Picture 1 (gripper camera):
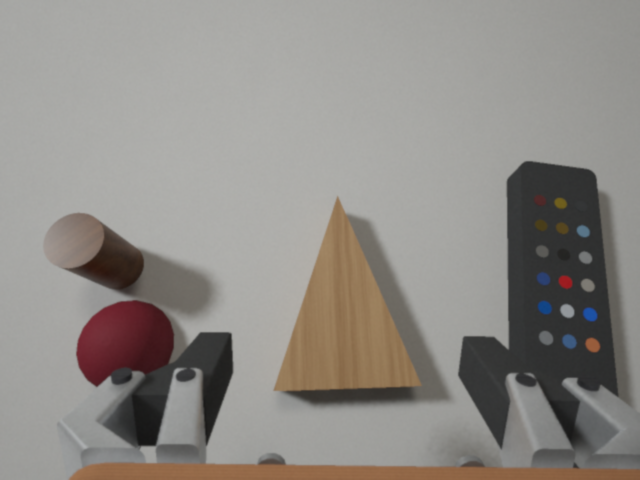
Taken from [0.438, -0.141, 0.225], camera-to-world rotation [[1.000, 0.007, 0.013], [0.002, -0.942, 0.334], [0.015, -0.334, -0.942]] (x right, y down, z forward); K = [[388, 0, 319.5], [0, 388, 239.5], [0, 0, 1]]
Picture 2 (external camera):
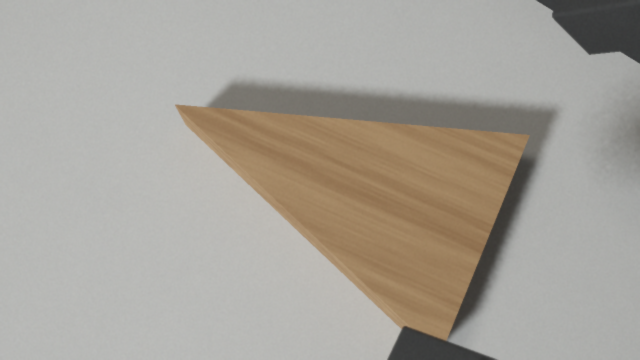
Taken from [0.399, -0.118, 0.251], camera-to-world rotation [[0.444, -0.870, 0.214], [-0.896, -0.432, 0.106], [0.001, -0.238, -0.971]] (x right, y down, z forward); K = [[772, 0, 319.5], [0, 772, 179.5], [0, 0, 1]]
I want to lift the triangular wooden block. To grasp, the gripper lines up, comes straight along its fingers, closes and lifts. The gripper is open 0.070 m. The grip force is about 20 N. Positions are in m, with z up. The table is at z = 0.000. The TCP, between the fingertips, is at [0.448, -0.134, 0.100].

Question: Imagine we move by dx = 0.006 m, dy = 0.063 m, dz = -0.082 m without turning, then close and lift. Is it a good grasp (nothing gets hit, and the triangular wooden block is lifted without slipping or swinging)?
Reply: Yes

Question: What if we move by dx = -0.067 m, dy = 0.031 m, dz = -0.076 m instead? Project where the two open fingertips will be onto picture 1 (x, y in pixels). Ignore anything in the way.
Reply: [136, 298] and [271, 300]

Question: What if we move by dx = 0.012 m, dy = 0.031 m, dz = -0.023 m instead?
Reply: [282, 274] and [461, 277]

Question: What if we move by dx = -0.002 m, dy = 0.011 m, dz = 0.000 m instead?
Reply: [229, 315] and [449, 319]

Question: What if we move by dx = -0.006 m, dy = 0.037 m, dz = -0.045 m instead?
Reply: [246, 272] and [402, 275]

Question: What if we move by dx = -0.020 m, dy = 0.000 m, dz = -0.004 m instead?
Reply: [170, 353] and [391, 357]

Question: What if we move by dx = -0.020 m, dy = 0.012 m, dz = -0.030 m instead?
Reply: [199, 325] and [378, 328]

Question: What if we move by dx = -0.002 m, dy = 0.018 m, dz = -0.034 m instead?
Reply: [247, 312] and [420, 314]
